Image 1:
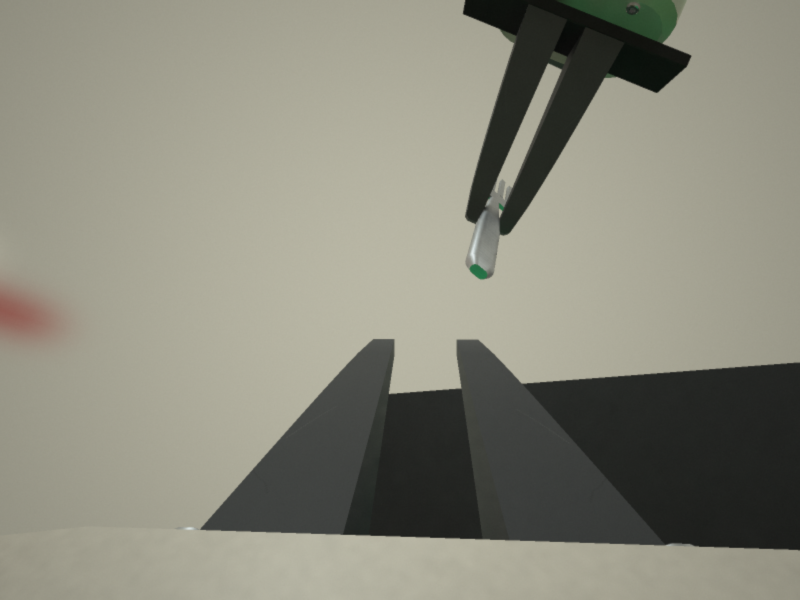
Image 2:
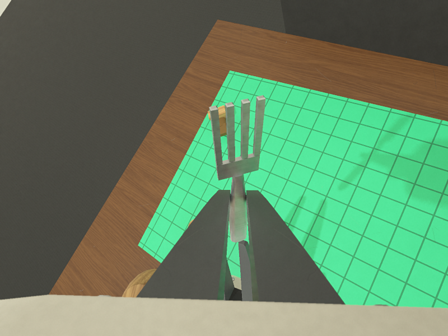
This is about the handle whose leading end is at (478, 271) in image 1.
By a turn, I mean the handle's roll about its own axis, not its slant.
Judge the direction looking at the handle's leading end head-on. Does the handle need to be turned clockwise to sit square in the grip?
No
